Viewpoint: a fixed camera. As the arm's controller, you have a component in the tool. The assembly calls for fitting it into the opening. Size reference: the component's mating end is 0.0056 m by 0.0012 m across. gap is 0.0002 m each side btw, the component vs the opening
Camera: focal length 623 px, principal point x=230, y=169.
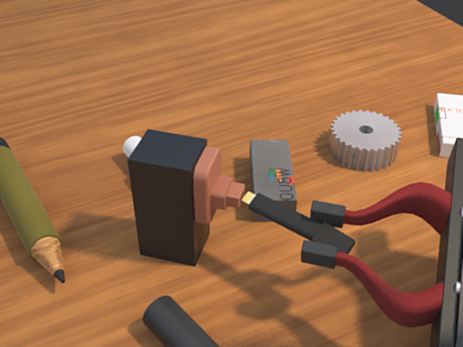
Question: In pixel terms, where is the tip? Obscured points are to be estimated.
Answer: x=245, y=196
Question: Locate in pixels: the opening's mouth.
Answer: x=241, y=196
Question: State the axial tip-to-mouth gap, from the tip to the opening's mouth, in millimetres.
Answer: 1.4 mm
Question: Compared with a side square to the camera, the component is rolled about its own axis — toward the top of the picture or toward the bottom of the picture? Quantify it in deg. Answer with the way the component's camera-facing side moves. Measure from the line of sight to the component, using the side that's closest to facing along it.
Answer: Unclear from this view: somewhere between 51 deg up and 12 deg up. A closer look or another angle would help.
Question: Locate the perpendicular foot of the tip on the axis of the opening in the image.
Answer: x=245, y=196
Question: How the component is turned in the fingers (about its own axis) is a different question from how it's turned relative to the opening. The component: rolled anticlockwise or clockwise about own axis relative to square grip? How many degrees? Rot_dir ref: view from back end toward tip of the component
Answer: Hard to tell from this view: probably between 25 deg clockwise and 14 deg anticlockwise. I'd look again from closer, or from another side.
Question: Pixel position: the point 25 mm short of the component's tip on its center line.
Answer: x=290, y=219
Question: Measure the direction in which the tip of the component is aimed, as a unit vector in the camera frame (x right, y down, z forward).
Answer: [-0.80, -0.39, 0.46]
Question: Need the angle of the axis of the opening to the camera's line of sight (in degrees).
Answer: 79 deg
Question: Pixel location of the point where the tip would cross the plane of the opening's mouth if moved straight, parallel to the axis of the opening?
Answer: x=242, y=195
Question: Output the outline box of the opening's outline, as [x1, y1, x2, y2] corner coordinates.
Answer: [240, 190, 243, 201]
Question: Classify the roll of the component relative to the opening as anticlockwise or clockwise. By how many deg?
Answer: Hard to tell from this view: probably between 3 deg clockwise and 35 deg anticlockwise. I'd look again from closer, or from another side.
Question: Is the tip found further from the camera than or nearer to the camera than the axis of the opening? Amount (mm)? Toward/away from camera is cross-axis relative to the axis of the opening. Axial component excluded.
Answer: Can't tell exactly from this view: probably between 3.0 mm nearer and 8.0 mm further. A closer look or another angle would help.
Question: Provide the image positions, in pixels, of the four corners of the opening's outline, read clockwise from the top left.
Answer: x=243, y=190, x=243, y=193, x=240, y=201, x=240, y=199
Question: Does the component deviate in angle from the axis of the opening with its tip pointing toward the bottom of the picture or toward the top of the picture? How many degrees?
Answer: up, 15 deg
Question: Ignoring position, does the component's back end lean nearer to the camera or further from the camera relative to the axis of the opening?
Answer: nearer
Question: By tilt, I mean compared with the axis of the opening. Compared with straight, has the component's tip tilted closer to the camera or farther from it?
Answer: Farther from the camera.
